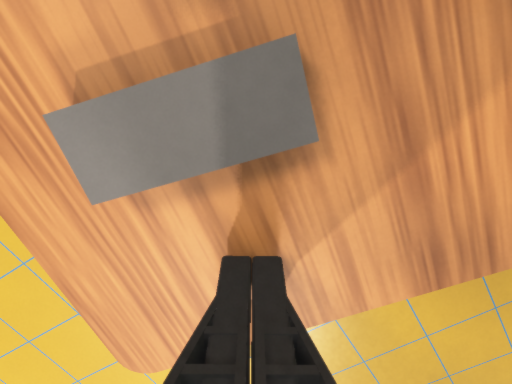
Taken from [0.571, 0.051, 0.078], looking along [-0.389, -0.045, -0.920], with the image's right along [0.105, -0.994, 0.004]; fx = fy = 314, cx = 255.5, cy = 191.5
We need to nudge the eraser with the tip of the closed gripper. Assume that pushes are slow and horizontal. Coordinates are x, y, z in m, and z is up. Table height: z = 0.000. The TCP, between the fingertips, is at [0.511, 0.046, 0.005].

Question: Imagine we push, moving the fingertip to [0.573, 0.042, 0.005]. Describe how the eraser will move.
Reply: It slides, and turns counterclockwise by about 45° (seen from above).

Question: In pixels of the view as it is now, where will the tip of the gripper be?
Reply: [296, 50]

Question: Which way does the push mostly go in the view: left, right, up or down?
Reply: up

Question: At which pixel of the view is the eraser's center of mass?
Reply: [188, 123]

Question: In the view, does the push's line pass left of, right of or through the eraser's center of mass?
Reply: Right of it
